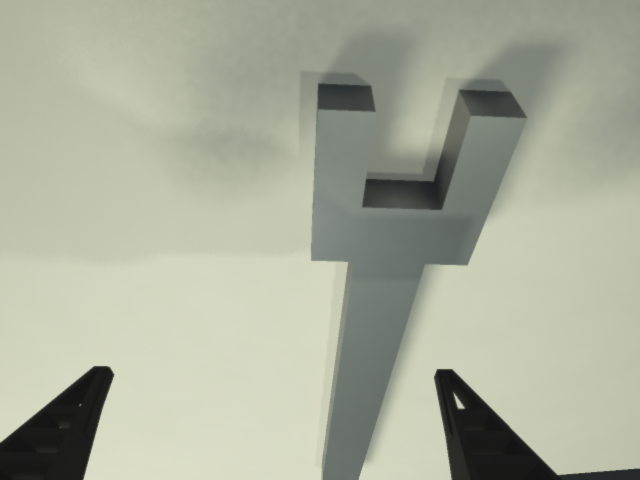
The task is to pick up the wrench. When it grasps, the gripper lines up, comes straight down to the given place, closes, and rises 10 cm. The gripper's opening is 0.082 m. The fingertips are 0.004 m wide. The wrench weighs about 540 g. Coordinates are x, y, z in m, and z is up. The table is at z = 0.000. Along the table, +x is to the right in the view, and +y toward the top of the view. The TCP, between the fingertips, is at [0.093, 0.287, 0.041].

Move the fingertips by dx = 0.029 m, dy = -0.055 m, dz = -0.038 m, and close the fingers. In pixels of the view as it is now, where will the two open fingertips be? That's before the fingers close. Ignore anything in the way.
[261, 354] and [466, 355]

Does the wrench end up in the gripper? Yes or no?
Yes

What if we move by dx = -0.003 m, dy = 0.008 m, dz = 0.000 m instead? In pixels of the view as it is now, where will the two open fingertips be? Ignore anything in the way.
[88, 353] and [427, 356]
